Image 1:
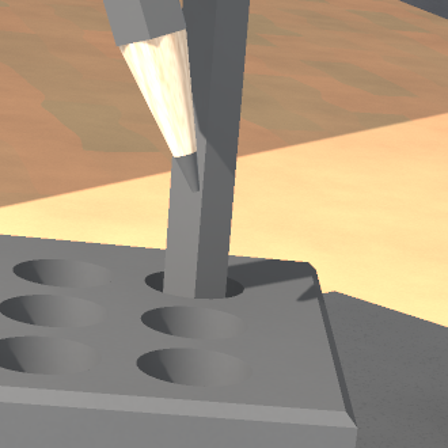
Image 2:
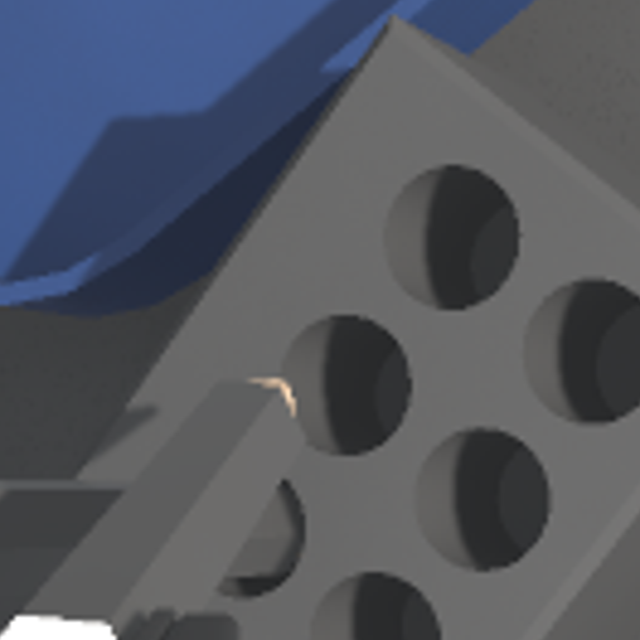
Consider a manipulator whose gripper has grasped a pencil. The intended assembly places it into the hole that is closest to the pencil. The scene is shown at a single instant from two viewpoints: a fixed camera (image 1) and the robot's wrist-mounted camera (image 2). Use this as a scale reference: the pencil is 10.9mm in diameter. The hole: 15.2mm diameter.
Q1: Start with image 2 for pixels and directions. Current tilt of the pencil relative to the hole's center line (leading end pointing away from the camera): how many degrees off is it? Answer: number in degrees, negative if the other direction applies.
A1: 16

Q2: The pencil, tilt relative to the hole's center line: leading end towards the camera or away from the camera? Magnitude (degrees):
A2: away, 16°

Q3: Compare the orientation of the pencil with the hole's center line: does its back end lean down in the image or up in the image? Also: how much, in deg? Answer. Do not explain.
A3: down, 13°

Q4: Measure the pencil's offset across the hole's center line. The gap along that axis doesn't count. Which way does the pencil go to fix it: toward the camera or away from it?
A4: Away from the camera, 1.1 mm.

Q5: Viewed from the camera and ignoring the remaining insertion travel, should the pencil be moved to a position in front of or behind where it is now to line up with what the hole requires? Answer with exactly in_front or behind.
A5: behind

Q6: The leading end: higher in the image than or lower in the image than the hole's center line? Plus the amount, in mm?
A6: lower, 0.5 mm

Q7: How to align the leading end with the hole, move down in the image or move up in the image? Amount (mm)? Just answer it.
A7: up, 0.5 mm

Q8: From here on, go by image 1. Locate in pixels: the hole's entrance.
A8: [194, 322]

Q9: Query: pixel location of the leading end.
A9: [196, 191]

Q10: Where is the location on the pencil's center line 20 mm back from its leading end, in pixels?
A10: [154, 45]

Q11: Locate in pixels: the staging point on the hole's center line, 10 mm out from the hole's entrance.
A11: [199, 254]

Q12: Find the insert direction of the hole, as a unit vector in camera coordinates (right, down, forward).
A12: [-0.13, 0.92, 0.38]

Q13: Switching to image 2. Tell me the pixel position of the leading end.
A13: [283, 383]

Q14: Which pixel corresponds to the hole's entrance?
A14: [344, 385]

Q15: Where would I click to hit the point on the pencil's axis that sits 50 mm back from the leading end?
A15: [186, 517]

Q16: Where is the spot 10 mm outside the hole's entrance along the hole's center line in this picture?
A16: [308, 381]

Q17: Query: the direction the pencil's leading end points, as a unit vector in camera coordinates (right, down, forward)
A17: [0.00, -0.32, 0.95]

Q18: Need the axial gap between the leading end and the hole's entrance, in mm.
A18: 18.8 mm

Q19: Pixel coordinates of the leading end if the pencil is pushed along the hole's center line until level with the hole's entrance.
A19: [353, 391]

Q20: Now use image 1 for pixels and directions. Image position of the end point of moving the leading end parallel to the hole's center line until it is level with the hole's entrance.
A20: [186, 321]

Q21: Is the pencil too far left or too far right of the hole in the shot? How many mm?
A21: Left, 1.2 mm
